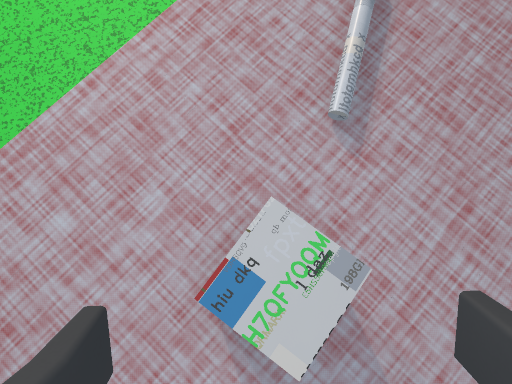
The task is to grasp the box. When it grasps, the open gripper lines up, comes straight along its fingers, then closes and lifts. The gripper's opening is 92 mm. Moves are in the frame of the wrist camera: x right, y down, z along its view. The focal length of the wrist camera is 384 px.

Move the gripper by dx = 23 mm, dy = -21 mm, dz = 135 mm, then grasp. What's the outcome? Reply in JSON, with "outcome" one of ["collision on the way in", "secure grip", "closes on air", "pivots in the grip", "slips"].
{"outcome": "collision on the way in"}

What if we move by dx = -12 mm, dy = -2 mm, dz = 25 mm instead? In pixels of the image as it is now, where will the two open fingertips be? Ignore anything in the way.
(100, 306) and (380, 295)

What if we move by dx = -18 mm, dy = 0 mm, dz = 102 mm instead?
(150, 265) and (323, 259)

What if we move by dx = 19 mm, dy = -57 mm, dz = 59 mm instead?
(209, 149) and (428, 143)

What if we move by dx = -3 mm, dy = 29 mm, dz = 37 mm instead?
(140, 382) and (395, 370)

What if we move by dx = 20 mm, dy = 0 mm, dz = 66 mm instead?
(213, 282) and (423, 273)

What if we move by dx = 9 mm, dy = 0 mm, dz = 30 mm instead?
(169, 307) and (437, 296)
